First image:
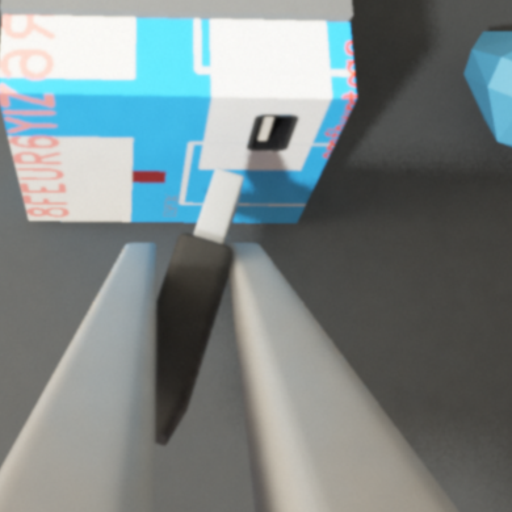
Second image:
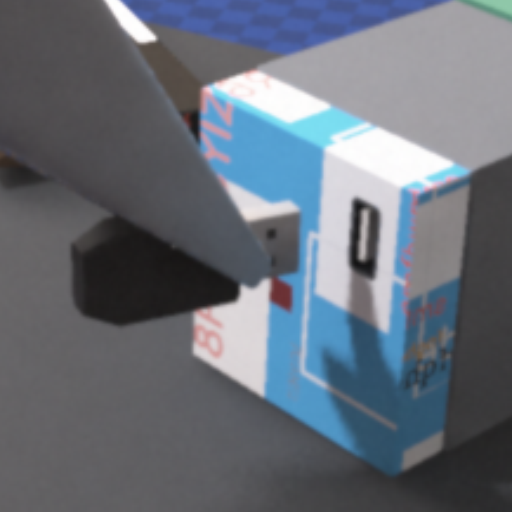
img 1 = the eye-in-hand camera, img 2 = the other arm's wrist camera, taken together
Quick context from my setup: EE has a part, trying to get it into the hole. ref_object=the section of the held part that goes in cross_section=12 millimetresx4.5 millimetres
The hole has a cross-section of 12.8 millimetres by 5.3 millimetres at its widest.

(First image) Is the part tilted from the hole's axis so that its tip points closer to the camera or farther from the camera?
Farther
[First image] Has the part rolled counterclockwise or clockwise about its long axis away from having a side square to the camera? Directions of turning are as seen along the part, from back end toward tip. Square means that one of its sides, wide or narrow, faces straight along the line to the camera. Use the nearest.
Counterclockwise
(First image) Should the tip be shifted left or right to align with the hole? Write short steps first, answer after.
Tip at (227, 185), hole at (271, 133)
Gap along the axis ≈ 9.3 mm
Pushed straight in, it lands at (226, 131)
Its miss has a component of 45.5 px left
Scale that way ≈ 6.22 px/mm
Offset = 45.5 / 6.22 = 7.3 mm
Answer: Right
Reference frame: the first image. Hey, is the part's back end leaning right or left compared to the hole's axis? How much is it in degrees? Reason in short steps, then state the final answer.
Tip at (227, 185)
30 mm back along its center line: (168, 369)
If it were straight, that would be at (233, 379)
The difference has a component of 64.8 px left
At about 6.91 px/mm, that's 64.8 / 6.91 = 9.4 mm
Its back end leans asin(9.4 / 30) = 18° that way, so its tip points right
Answer: Left, 18 degrees
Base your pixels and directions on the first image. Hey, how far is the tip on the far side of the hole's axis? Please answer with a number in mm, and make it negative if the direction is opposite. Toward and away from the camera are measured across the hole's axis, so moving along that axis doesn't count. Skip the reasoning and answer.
-1.5
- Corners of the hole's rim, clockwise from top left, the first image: (260, 116), (294, 116), (282, 149), (250, 148)
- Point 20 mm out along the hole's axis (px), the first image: (277, 252)
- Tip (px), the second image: (295, 236)
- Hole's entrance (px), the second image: (364, 238)
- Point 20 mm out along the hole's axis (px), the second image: (280, 275)
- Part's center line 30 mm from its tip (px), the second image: (132, 268)
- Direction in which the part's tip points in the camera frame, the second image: [0.91, -0.18, 0.37]
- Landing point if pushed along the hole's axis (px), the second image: (333, 220)
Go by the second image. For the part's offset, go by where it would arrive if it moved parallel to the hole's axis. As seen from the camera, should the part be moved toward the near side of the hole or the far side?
near
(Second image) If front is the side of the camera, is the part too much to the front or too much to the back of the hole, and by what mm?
Too much to the back, 5.5 mm.
